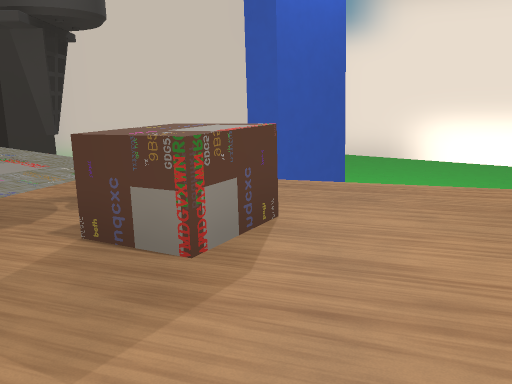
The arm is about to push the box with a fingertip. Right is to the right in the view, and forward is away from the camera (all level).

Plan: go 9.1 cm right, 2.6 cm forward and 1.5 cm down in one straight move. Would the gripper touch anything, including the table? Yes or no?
Yes
